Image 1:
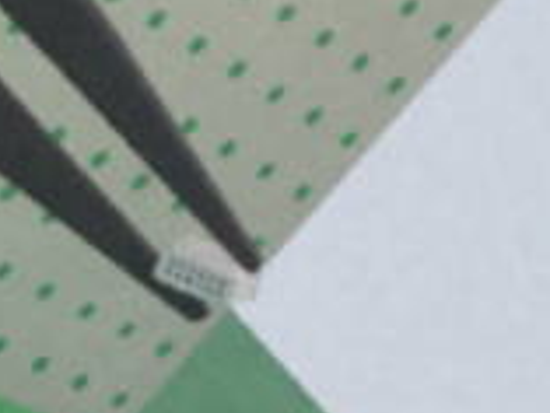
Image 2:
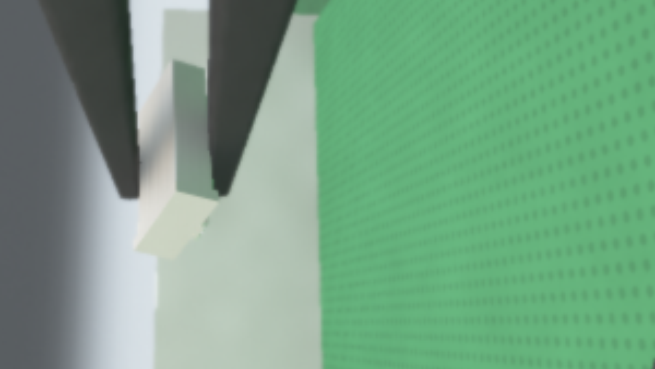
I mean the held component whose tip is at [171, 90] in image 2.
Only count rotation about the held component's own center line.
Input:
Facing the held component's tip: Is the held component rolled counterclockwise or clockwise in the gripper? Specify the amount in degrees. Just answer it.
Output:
Counterclockwise, 24.8°
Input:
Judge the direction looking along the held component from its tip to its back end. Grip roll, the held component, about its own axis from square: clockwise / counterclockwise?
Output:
Counterclockwise
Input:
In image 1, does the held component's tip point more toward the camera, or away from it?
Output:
Toward
